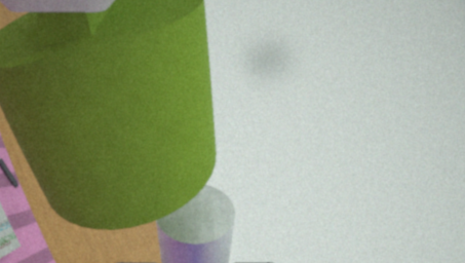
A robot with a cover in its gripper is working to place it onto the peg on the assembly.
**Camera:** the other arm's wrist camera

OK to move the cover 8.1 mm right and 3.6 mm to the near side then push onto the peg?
No. Tilt the cover's tail end 5° right, pivoting on its leading end. Then make that move, and push it straight on.
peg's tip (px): (195, 211)
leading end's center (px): (127, 162)
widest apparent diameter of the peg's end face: 79 px
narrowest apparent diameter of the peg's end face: 60 px
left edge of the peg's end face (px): (155, 215)
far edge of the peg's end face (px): (190, 183)
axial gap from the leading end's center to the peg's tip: 6.6 mm
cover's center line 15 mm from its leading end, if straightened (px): (111, 52)
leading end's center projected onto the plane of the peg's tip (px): (134, 197)
